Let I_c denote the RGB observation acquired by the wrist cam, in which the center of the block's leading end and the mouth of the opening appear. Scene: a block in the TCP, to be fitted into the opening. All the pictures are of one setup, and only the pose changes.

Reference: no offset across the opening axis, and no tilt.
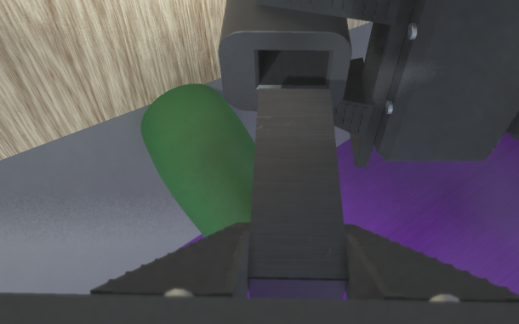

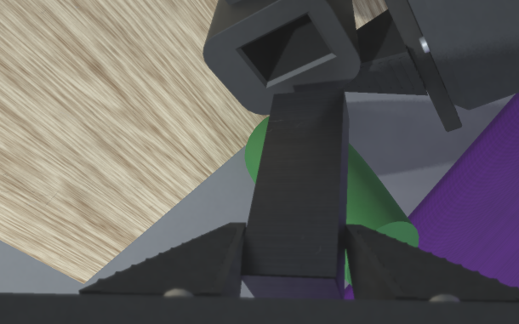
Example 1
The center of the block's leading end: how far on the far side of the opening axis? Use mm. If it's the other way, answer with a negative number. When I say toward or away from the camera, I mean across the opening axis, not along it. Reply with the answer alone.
14.0

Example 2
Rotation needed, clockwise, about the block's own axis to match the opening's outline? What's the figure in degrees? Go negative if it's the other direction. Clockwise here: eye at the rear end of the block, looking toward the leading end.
-18

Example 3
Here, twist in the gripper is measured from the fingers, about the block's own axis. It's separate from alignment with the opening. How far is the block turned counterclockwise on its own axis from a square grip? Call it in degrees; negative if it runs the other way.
14

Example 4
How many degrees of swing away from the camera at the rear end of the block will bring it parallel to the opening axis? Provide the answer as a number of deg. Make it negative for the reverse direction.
-3

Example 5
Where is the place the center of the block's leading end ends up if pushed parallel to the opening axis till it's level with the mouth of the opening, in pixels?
[312, 88]

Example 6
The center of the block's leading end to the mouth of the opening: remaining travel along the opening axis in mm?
8.3 mm

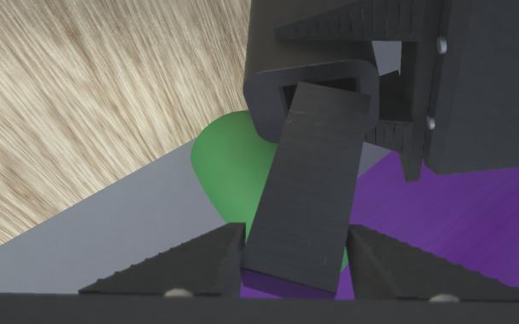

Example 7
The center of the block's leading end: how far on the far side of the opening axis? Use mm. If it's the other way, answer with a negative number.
-5.7

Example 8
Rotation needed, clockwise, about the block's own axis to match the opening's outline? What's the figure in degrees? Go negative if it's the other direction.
-11

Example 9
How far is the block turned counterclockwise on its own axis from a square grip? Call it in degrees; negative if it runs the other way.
0

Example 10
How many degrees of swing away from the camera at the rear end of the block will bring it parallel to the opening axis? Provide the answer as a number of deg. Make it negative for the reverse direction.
-1

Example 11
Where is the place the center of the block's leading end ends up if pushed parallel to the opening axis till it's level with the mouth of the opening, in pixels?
[330, 87]

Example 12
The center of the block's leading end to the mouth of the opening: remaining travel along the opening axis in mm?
6.6 mm
